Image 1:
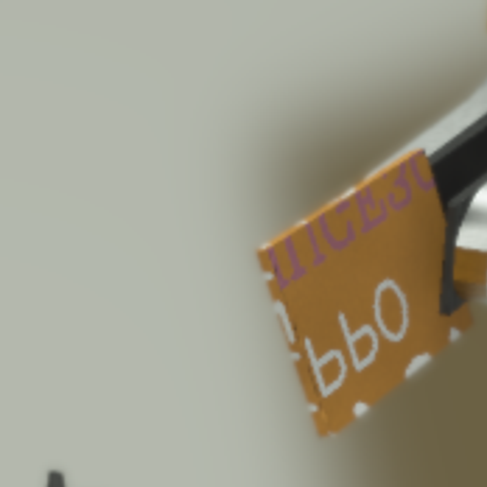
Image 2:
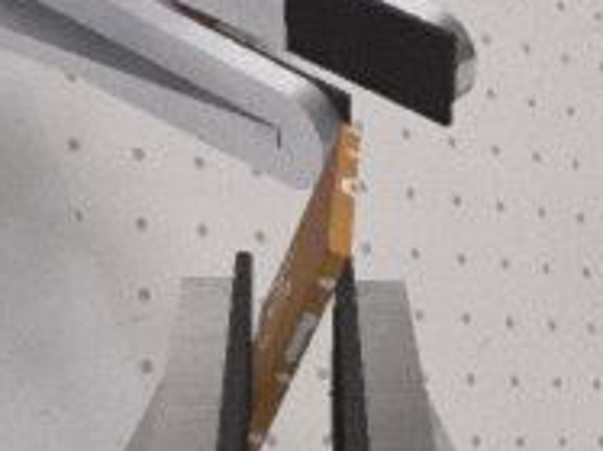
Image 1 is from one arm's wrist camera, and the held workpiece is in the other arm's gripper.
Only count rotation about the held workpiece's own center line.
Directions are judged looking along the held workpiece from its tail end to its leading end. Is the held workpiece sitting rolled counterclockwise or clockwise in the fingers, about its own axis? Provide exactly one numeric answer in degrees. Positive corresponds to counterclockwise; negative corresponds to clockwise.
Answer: -21
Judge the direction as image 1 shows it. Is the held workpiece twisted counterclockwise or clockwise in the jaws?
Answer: Counterclockwise
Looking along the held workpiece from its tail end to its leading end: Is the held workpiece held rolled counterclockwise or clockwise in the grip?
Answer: Clockwise
